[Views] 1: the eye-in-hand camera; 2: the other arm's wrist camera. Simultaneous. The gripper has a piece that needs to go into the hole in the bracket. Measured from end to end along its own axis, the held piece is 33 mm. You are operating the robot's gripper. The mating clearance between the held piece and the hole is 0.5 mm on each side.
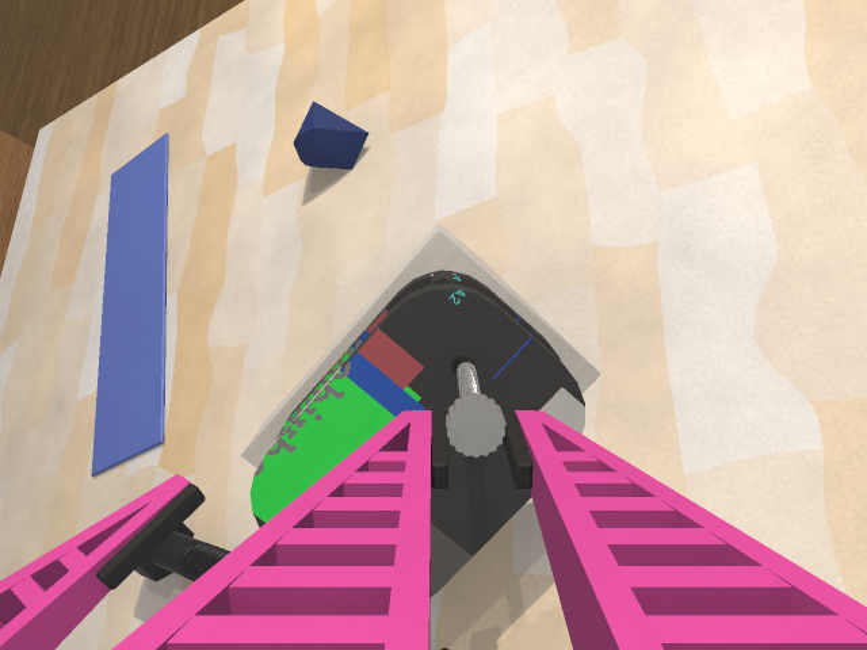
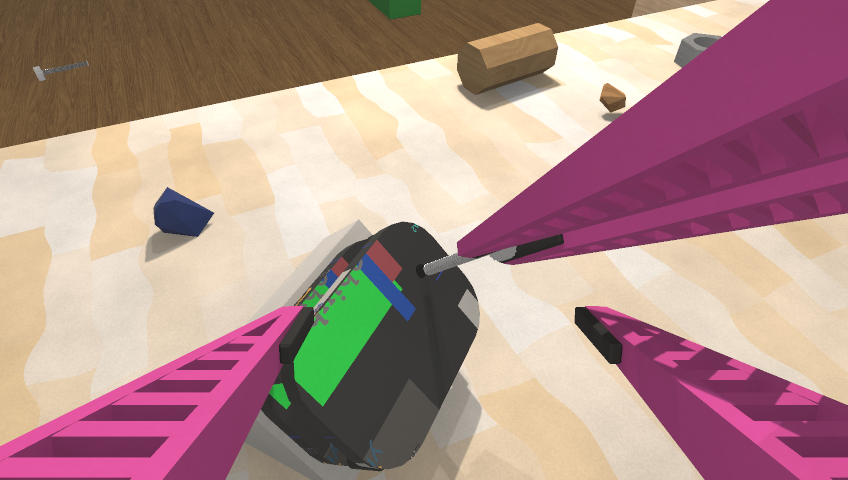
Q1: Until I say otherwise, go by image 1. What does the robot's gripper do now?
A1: It's lined up and straight, so push it straight in.
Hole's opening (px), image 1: (463, 367)
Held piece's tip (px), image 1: (466, 370)
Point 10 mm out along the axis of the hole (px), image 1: (465, 380)
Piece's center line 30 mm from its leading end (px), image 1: (474, 421)
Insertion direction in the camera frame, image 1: [0.00, -0.21, 0.98]
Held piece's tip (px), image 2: (427, 269)
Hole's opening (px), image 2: (421, 271)
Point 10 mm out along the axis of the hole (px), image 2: (442, 263)
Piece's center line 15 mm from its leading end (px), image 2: (459, 258)
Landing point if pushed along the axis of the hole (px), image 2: (422, 271)
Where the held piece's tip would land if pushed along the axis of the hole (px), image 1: (465, 367)
